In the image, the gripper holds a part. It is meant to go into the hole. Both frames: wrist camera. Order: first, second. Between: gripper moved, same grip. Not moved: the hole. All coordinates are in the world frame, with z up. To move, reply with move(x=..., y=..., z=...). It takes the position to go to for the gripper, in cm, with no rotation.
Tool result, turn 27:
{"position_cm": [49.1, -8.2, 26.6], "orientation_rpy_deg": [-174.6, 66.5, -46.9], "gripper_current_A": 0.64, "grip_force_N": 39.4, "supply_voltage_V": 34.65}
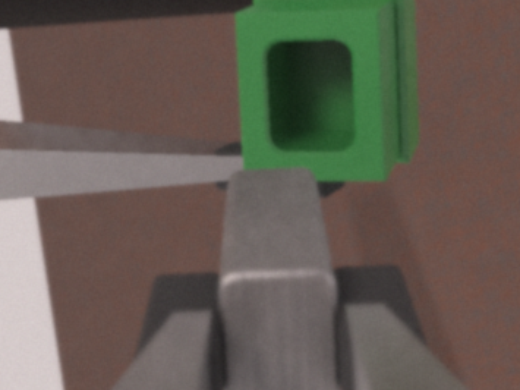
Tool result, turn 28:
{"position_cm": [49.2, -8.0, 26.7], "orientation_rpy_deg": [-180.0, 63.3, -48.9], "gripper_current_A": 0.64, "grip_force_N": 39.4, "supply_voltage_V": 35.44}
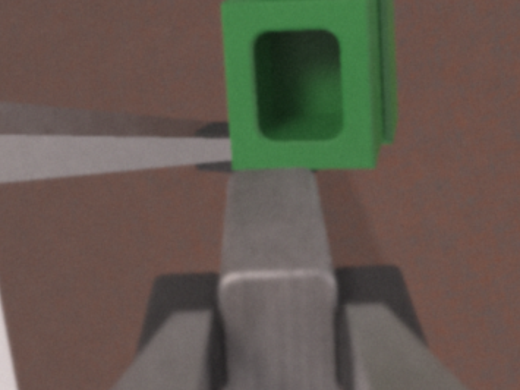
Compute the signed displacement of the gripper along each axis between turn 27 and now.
[0.1, 0.2, 0.1]
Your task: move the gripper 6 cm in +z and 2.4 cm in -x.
move(x=46.8, y=-8.0, z=32.7)
